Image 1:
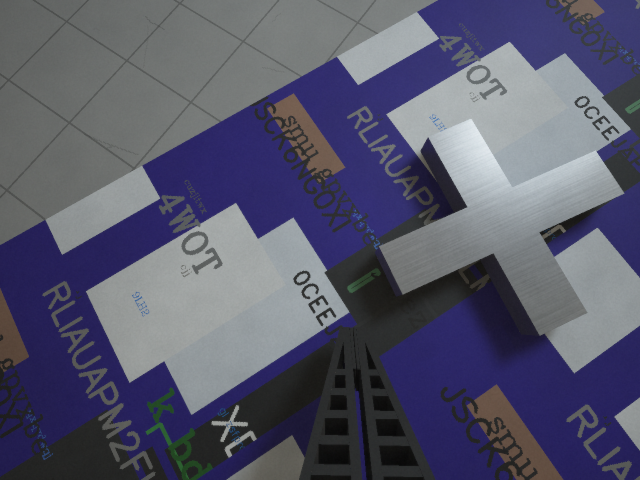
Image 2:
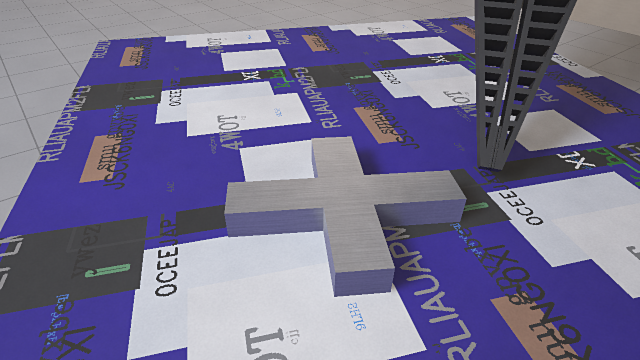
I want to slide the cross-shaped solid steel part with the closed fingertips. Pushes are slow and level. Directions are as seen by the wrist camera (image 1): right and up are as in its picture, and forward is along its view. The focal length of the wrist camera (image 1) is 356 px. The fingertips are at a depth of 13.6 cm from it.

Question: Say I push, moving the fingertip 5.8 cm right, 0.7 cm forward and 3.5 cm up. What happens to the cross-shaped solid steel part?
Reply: It slides along with almost no turn.

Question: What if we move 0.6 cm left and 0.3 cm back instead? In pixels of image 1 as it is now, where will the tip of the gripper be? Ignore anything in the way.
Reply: [335, 340]

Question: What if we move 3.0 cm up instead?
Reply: [352, 259]

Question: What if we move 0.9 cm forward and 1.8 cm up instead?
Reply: [350, 286]

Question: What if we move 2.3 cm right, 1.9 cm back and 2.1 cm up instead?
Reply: [426, 289]

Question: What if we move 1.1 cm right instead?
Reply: [380, 338]
